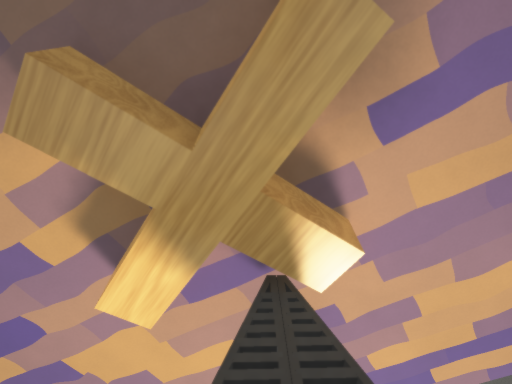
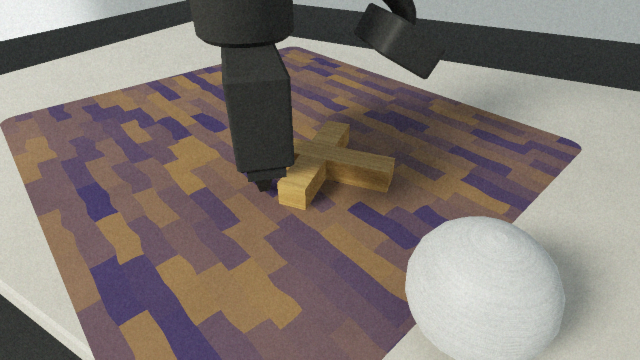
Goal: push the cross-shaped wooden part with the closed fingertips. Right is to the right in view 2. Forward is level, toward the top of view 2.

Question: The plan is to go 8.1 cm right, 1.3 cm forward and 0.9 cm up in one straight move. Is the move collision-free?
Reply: No.
